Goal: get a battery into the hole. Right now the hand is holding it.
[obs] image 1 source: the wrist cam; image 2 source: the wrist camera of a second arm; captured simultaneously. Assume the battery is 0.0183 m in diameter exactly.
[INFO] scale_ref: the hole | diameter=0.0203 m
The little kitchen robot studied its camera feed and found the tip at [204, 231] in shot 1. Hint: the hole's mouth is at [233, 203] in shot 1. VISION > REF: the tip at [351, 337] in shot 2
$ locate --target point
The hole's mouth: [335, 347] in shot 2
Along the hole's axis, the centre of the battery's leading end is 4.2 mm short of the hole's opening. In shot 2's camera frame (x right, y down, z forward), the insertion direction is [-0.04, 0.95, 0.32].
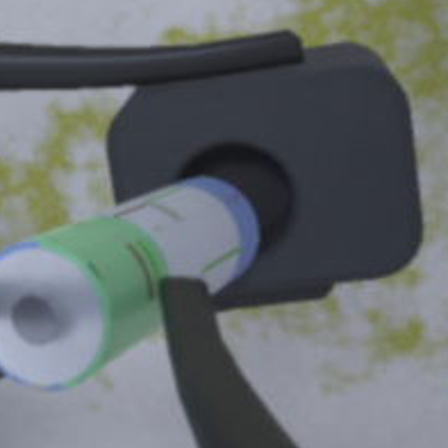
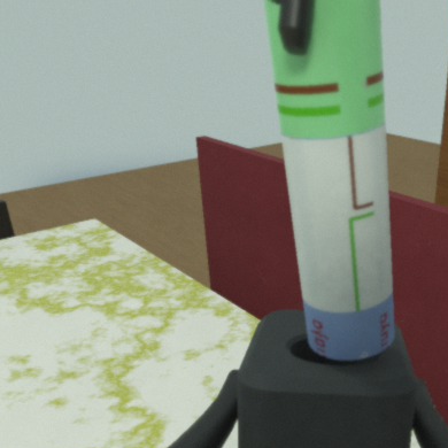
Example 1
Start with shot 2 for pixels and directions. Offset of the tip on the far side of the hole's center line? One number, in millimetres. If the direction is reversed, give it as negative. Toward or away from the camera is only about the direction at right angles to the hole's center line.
-5

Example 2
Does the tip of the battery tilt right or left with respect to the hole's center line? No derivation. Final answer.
right

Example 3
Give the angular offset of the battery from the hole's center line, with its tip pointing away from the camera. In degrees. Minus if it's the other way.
14

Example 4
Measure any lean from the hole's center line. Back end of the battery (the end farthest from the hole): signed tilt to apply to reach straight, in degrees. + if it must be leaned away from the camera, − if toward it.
14°

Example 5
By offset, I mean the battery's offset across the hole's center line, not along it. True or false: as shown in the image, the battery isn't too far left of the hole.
True
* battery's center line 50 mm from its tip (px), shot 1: [88, 291]
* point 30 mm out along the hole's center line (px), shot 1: [226, 253]
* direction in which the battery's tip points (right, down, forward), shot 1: [0.45, -0.14, 0.88]
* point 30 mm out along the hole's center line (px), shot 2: [342, 210]
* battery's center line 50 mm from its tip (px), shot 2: [329, 87]
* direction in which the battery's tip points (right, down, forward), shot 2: [0.11, 0.85, 0.52]
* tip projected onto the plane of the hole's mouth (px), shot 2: [350, 355]
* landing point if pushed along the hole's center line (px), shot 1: [206, 225]

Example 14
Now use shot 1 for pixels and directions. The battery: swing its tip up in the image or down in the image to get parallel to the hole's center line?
up

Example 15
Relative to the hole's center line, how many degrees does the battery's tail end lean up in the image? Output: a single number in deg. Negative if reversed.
5
